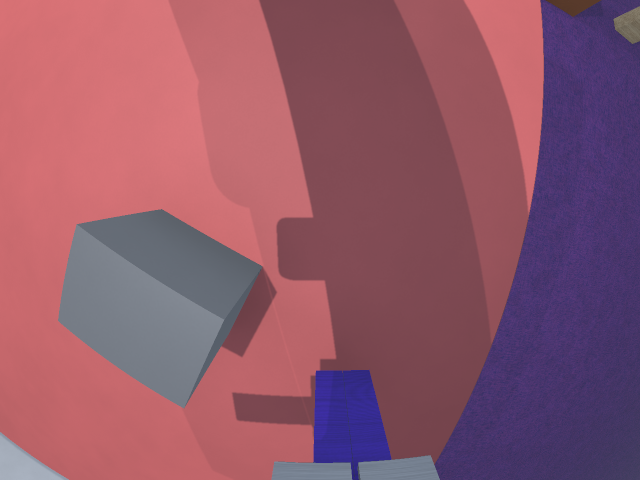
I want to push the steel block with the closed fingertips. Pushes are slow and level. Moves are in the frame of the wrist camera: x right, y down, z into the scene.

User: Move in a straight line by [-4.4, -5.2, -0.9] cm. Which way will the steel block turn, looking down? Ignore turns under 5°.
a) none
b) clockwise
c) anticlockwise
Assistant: c
